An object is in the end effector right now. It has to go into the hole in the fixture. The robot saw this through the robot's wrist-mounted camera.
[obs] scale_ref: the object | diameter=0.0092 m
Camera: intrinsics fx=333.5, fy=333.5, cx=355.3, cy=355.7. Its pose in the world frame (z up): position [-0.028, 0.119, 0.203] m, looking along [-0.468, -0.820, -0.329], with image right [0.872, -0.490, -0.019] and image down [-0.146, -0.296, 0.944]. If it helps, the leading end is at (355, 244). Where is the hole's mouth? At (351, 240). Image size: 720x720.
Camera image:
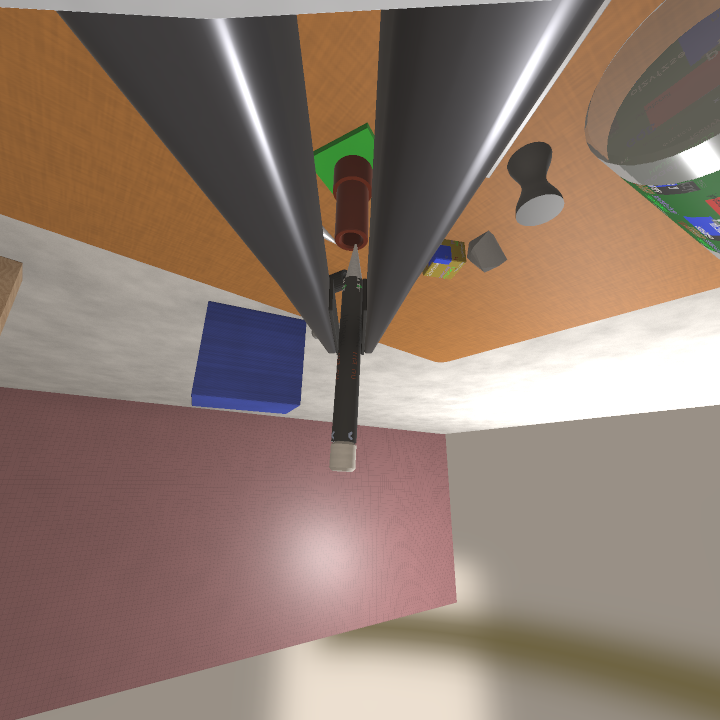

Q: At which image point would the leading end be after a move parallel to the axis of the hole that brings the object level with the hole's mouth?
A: (356, 230)
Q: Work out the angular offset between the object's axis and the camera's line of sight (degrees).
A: 50 degrees
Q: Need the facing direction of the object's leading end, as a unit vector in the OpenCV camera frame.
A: [0.05, -0.93, 0.36]
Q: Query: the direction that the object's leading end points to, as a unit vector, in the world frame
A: [0.01, -0.05, -1.00]
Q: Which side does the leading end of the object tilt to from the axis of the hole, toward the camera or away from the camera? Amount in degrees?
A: away, 2 degrees
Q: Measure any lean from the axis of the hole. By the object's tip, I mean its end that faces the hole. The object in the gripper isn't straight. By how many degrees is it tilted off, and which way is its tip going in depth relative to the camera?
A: 2°, tip away from the camera
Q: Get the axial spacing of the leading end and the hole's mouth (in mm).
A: 8.1 mm
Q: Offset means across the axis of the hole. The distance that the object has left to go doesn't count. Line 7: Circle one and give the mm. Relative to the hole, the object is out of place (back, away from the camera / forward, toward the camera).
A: Forward, toward the camera, 7.8 mm
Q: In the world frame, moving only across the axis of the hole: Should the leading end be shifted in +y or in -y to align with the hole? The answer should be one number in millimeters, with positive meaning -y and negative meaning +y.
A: 5.6
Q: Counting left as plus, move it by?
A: 2.2 mm
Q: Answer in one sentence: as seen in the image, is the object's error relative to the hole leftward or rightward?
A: Its error is rightward.
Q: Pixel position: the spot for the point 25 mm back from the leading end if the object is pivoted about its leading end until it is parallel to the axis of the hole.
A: (354, 292)
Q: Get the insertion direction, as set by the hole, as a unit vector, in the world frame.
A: [0.00, 0.00, -1.00]
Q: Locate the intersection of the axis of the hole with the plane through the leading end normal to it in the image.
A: (350, 254)
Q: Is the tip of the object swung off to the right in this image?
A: Yes.
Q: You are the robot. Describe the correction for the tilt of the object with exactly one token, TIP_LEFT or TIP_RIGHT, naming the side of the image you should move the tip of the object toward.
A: TIP_LEFT
